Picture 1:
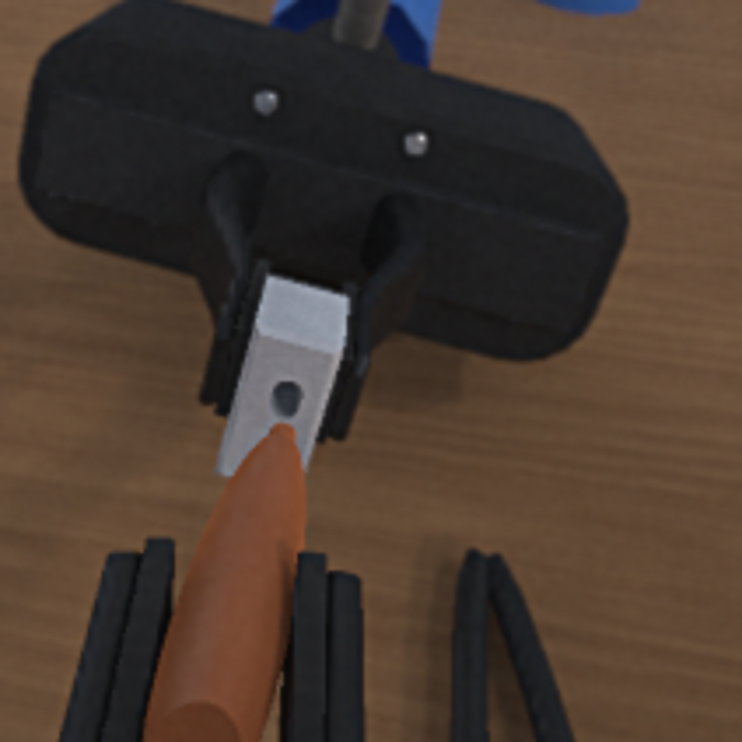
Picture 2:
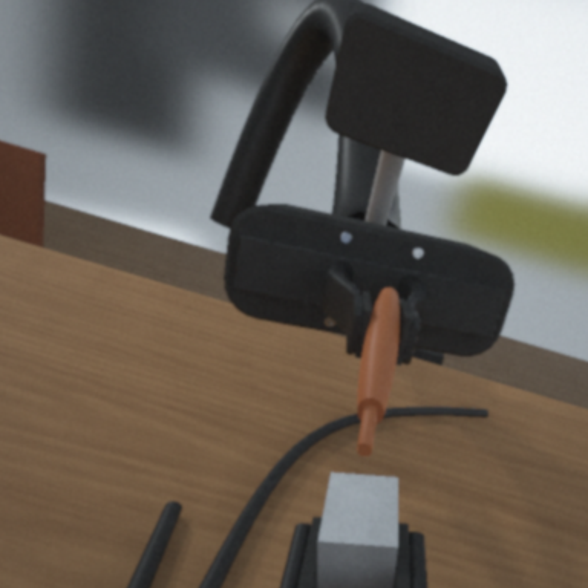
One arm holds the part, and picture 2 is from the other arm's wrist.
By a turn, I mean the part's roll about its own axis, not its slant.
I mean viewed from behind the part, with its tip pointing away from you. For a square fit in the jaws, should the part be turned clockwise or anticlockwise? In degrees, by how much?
anticlockwise, 10 degrees
